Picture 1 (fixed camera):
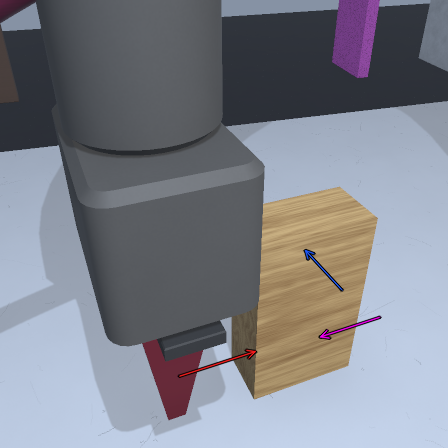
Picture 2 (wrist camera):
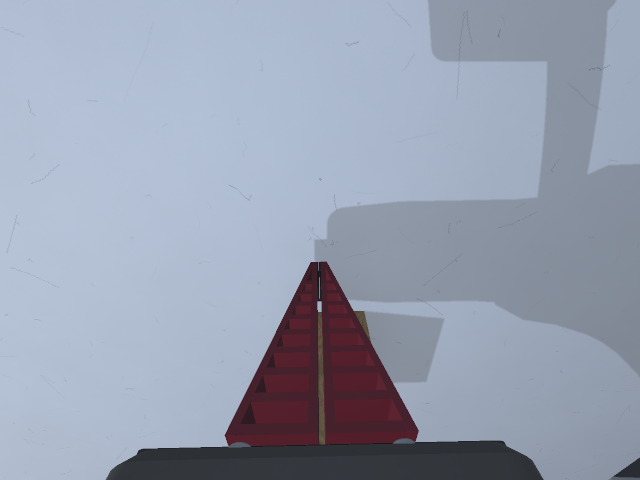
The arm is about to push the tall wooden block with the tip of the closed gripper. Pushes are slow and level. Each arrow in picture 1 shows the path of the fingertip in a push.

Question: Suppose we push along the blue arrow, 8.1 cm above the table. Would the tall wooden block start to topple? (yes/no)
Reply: yes
